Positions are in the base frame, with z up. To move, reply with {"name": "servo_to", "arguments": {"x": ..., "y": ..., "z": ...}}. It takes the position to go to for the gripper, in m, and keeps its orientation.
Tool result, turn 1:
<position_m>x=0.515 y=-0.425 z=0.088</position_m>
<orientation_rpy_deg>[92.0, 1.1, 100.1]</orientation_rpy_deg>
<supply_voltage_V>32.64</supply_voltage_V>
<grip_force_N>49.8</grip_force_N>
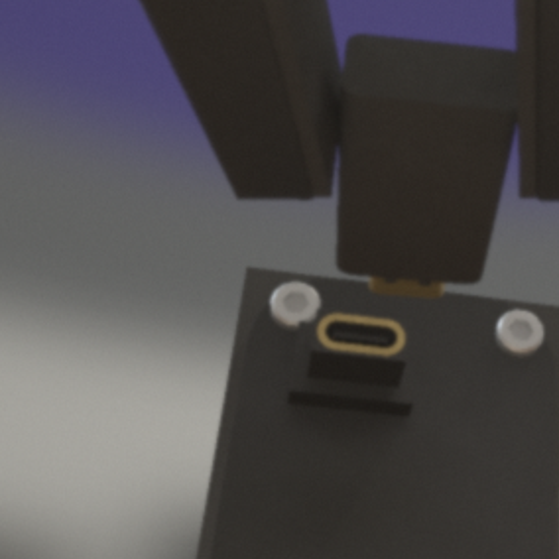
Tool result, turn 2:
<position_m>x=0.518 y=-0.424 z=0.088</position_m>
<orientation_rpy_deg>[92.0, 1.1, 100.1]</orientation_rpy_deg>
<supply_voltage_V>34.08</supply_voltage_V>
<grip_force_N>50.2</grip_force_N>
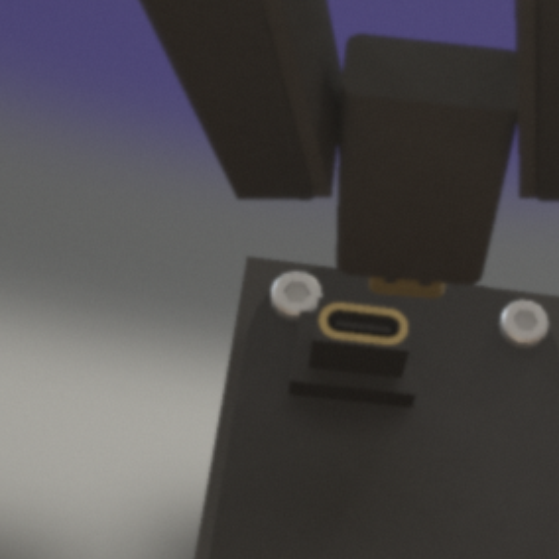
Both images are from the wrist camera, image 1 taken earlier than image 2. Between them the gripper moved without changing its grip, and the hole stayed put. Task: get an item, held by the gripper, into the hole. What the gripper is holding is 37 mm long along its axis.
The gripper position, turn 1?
x=0.515 y=-0.425 z=0.088
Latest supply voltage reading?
34.08 V
